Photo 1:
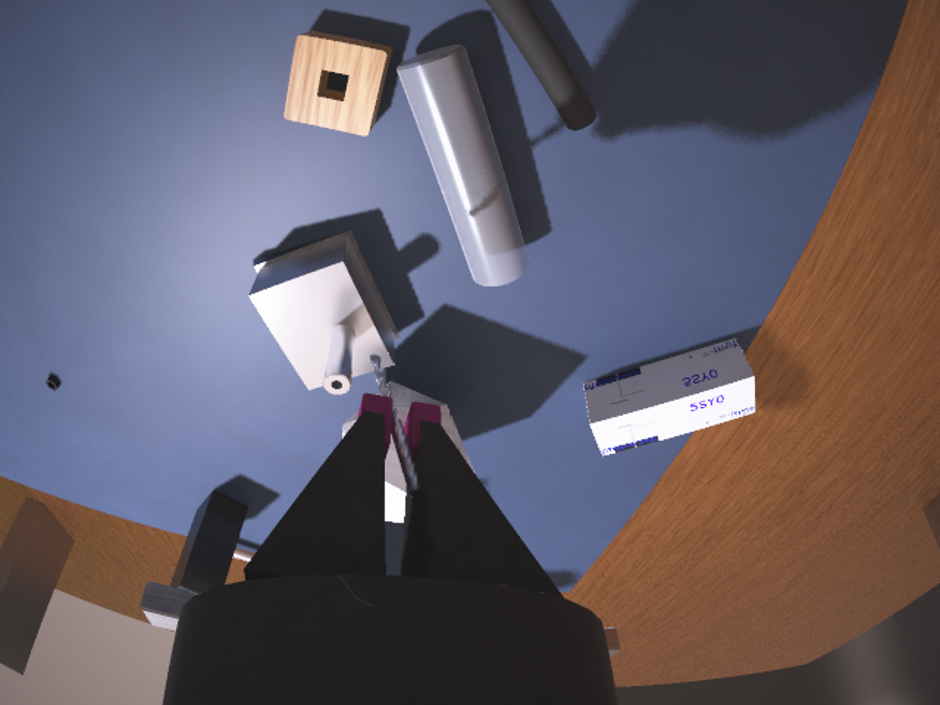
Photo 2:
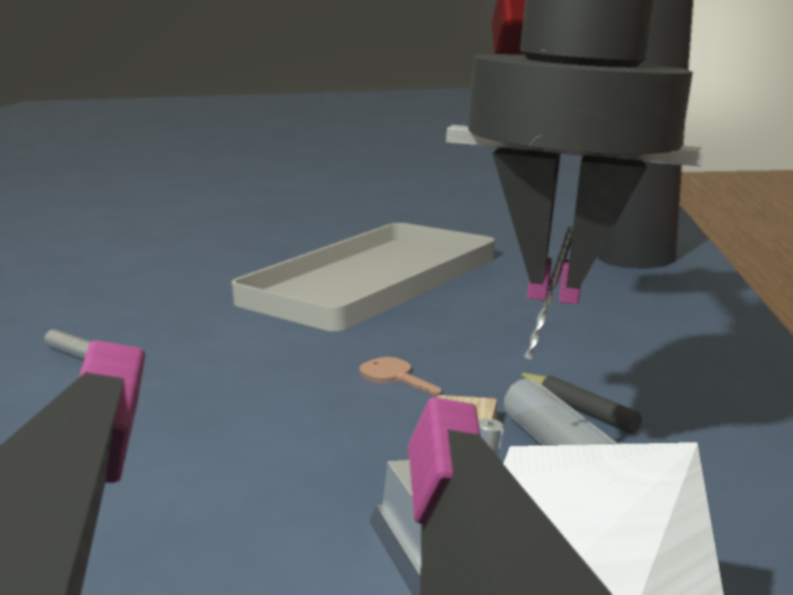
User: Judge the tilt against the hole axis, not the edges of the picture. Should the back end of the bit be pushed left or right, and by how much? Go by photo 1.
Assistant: Left, 10°
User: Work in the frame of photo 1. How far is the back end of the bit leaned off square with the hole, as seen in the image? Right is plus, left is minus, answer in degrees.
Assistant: 10°
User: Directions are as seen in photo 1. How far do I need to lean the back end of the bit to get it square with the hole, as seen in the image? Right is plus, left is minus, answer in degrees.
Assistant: -10°
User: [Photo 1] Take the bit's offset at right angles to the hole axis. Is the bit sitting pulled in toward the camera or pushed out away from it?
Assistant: Pulled in toward the camera, 30 mm.
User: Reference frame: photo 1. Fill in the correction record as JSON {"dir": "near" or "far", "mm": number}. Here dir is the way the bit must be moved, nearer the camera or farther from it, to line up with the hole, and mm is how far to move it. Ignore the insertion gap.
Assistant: {"dir": "far", "mm": 30}
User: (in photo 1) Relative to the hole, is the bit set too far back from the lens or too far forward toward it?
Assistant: Too far forward toward the lens, 30 mm.
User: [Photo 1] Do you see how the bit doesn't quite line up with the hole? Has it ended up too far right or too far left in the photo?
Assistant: It's ended up too far right.
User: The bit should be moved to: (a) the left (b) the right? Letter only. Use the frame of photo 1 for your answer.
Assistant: a
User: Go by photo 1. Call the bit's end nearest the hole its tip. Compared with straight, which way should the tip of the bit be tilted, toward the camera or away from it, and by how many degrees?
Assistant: Toward the camera, 8°
